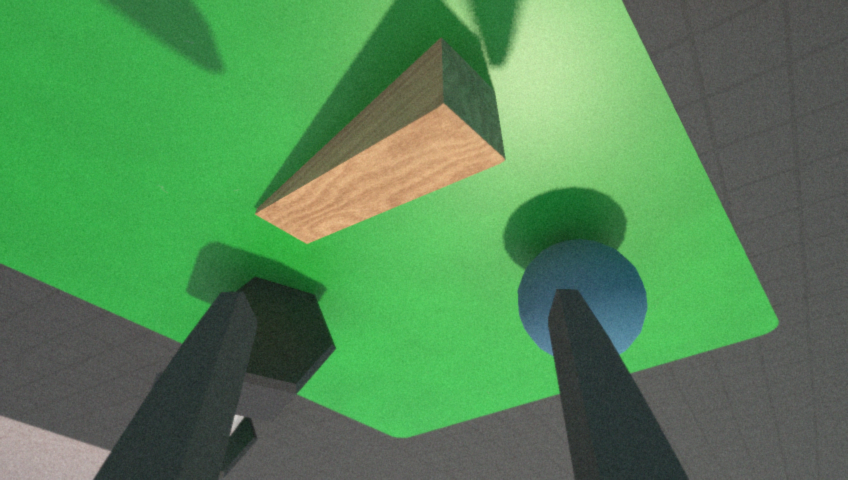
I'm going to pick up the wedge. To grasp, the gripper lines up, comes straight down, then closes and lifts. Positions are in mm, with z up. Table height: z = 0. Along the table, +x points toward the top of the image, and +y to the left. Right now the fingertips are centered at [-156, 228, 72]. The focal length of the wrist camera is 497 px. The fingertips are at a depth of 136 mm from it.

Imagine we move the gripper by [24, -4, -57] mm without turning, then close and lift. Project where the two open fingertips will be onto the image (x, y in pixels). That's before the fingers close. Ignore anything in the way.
[284, 111] and [549, 107]

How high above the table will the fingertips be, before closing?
14 mm

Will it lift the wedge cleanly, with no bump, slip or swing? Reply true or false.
true

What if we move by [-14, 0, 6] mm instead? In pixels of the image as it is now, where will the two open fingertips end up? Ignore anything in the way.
[257, 348] and [546, 346]

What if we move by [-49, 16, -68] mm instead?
[279, 238] and [468, 236]

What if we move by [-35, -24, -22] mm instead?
[357, 310] and [591, 309]

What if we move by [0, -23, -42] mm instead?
[348, 200] and [600, 197]

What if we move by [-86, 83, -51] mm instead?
[150, 316] and [323, 315]

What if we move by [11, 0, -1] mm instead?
[239, 278] and [559, 276]

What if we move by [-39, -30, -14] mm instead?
[372, 335] and [609, 334]

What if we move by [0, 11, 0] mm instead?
[209, 305] and [510, 303]
